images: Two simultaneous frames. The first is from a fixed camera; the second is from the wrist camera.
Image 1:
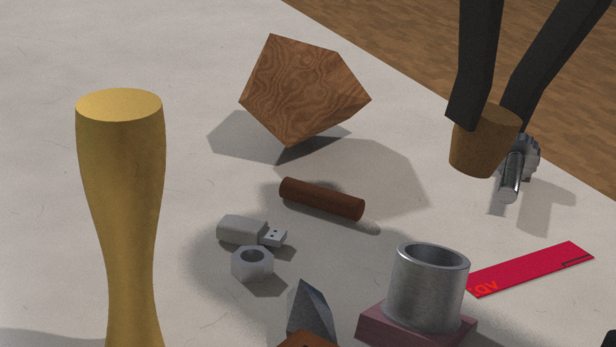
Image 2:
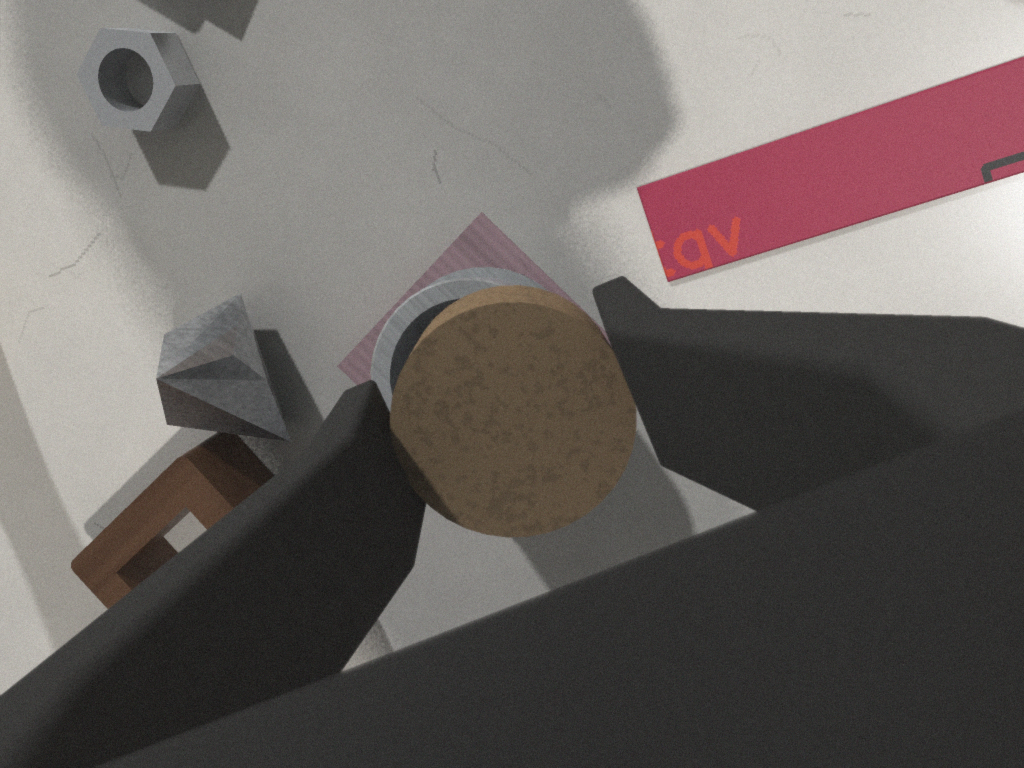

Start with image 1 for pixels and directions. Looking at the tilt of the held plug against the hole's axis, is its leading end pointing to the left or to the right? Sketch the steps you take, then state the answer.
Leading end at (469, 167)
20 mm back along its center line: (485, 129)
If it were straight, that would be at (479, 126)
The difference has a component of 6.5 px to the right
At about 2.22 px/mm, that's 6.5 / 2.22 = 2.9 mm
Its back end leans asin(2.9 / 20) = 8° that way, so its leading end points to the left
Answer: Left
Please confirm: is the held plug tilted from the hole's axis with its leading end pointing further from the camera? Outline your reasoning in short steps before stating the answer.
If it were straight, the held plug would be seen about 78° from end-on
It's seen about 71° from end-on
Its back end leans 78 - 71 = 7° nearer to the camera, so its leading end points further from the camera
Answer: Yes
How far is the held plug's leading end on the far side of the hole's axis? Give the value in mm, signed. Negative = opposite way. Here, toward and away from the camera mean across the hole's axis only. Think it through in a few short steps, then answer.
Leading end at (469, 167), hole at (433, 255)
Gap along the axis ≈ 41.9 mm
Pushed straight in, it lands at (450, 252)
Its miss has a component of 6.7 px further from the camera
Scale that way ≈ 0.65 px/mm
Offset = 6.7 / 0.65 = 10.3 mm
Answer: 10.3
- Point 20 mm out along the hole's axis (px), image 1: (442, 214)
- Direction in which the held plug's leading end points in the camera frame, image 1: [-0.28, 0.87, 0.39]
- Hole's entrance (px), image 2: (467, 377)
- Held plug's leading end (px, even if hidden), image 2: (512, 361)
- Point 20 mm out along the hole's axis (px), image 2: (453, 388)
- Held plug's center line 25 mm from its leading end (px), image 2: (513, 413)
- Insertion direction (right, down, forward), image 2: [0.08, -0.10, 0.99]
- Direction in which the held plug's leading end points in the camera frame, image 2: [0.00, -0.27, 0.96]
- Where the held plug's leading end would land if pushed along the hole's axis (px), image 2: (530, 343)
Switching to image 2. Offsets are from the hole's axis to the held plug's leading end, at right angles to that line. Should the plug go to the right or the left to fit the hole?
It should go to the left.
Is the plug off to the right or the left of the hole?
It's off to the right.
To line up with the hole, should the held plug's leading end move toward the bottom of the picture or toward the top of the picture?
Down
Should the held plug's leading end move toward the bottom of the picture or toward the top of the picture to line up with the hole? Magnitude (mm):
Down, 6.0 mm
